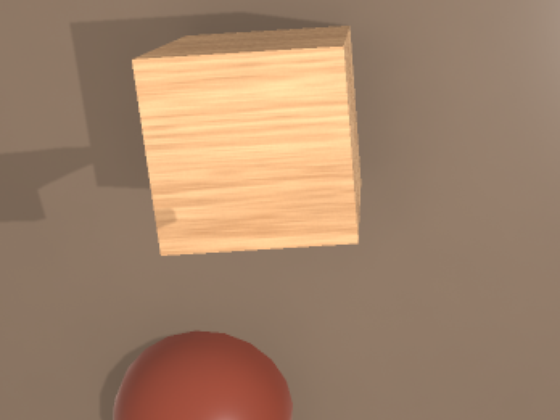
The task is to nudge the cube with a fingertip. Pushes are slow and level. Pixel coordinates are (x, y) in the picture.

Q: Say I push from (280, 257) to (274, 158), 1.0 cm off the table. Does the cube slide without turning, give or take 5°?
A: Yes.
